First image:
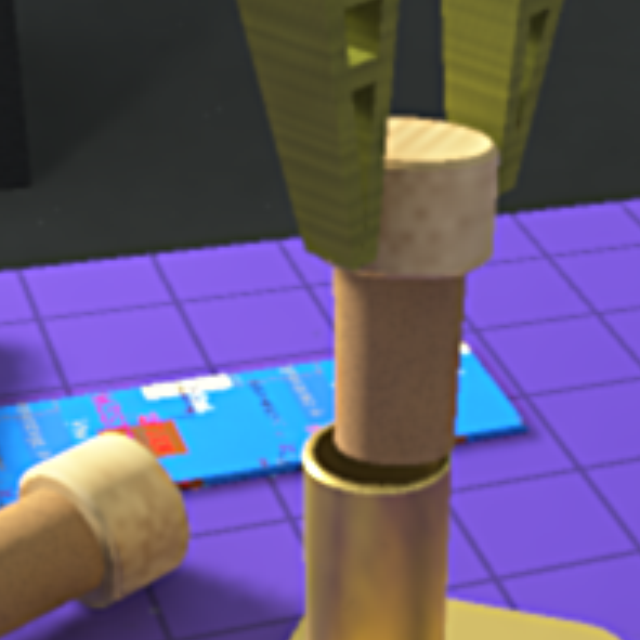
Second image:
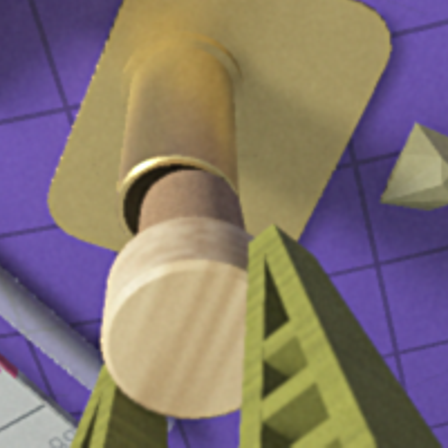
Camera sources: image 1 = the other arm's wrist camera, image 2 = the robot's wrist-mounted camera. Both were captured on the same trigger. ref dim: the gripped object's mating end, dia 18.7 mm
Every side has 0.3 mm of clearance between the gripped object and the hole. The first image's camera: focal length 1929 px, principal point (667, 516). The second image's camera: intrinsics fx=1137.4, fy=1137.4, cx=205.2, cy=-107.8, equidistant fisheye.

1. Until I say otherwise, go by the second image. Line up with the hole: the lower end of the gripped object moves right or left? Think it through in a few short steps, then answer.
Leading end at (191, 216), hole at (177, 210)
Gap along the axis ≈ 1.6 mm
Pushed straight in, it lands at (191, 211)
Its miss has a component of 14.3 px right
Scale that way ≈ 5.71 px/mm
Offset = 14.3 / 5.71 = 2.5 mm
Answer: left
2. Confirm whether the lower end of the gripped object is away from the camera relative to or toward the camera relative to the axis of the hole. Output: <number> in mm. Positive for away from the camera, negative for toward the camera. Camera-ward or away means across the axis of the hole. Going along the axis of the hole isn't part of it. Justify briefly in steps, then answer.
The second image: leading end at (191, 216), hole at (177, 210)
The first image: leading end at (395, 441), hole at (378, 450)
Let g be the gap along the axis, d the offset away from the second image's camera, and s the offset to the right in the second image
s ≈ 2.5 mm
In the second image it looks 0.9 mm out along the axis: 0.55 g + 0.84 d - 0.01 s = 0.9
In the first image it looks 1.4 mm out along the axis: 0.84 g - 0.54 d + 0.03 s = 1.4
Solving: g = 1.6 mm, d = 0.0 mm
Answer: 0.0
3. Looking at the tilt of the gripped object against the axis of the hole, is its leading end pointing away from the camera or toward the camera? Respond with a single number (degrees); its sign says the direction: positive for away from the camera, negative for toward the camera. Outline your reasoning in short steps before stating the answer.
If it were straight, the gripped object would be seen about 33° from end-on
It's seen about 24° from end-on
Its rear end leans 33 - 24 = 9° toward the camera, so its leading end points away from the camera
Answer: 9
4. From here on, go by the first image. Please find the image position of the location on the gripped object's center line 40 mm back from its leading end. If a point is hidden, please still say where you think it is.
(403, 176)
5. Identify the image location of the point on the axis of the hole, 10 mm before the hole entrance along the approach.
(379, 392)
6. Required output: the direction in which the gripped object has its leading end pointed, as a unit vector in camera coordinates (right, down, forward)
[-0.08, 0.91, 0.41]
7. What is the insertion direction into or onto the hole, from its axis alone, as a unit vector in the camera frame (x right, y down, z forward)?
[-0.09, 0.83, 0.56]
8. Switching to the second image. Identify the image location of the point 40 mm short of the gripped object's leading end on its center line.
(195, 327)
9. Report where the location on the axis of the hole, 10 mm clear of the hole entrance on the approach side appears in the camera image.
(176, 242)
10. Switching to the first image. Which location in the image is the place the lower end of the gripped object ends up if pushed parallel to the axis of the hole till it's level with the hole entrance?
(395, 450)
